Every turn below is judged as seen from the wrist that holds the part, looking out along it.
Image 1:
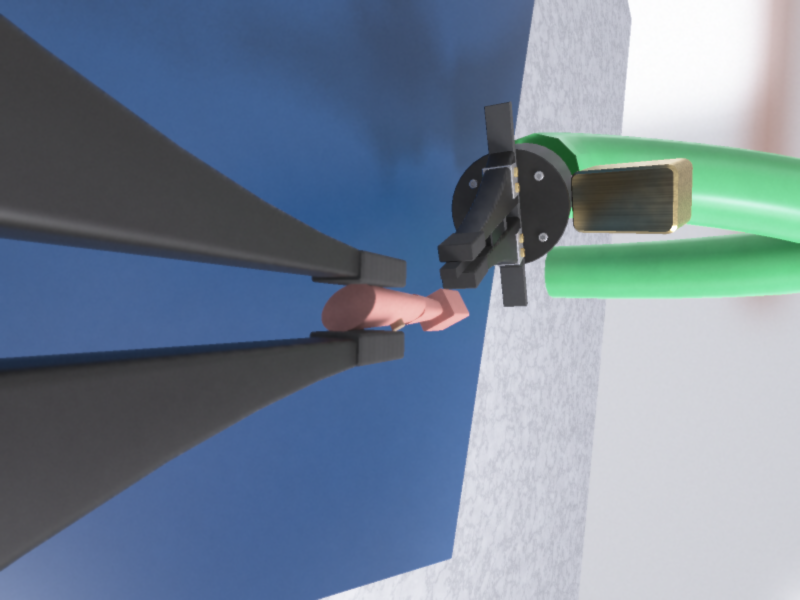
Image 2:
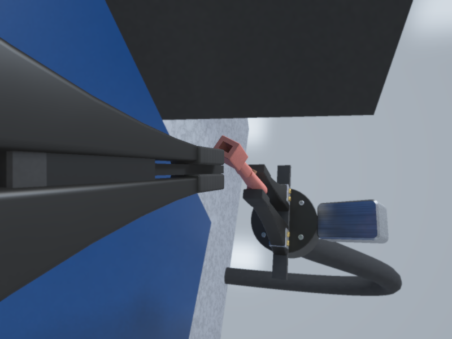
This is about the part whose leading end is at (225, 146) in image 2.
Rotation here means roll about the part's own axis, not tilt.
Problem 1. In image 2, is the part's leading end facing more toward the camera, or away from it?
toward
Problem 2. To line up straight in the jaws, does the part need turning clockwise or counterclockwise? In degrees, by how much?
clockwise, 29°
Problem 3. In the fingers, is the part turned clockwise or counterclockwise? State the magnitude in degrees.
counterclockwise, 29°
